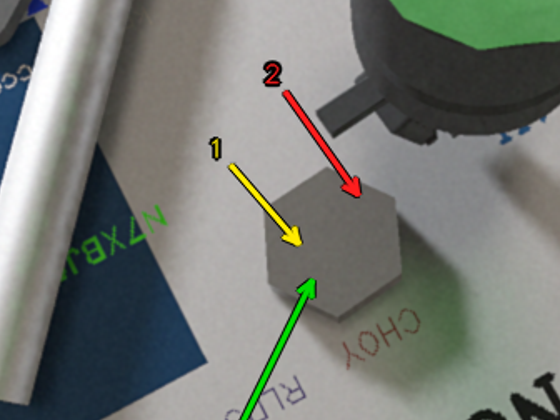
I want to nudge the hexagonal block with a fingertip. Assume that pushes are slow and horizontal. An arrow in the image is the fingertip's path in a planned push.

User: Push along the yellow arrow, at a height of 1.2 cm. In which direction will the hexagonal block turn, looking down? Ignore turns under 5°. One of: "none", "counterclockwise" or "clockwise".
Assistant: counterclockwise
